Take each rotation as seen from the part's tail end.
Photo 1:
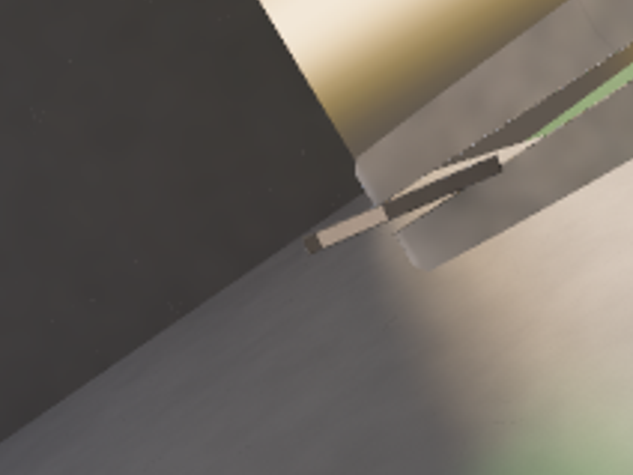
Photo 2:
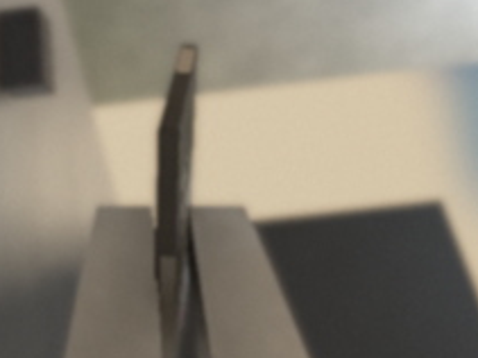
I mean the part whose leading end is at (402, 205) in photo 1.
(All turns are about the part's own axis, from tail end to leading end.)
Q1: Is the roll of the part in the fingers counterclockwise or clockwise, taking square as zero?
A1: counterclockwise
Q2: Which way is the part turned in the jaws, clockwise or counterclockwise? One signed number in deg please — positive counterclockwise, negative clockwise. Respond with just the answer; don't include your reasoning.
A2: 9
